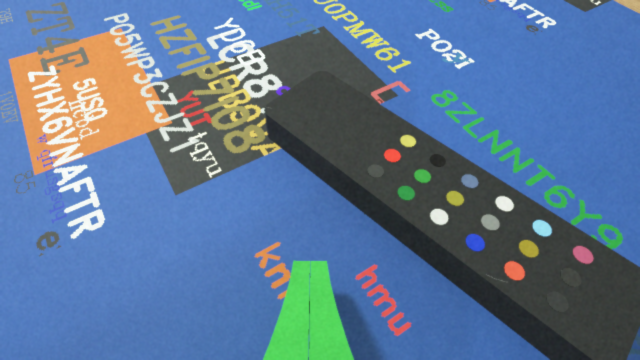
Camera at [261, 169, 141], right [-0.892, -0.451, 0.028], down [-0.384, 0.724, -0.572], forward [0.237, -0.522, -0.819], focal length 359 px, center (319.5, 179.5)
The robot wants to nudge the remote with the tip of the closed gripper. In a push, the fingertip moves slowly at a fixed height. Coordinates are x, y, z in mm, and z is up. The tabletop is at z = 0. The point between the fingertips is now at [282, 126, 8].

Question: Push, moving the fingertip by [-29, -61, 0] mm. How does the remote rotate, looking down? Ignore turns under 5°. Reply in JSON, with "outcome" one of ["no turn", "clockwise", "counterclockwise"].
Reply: {"outcome": "no turn"}
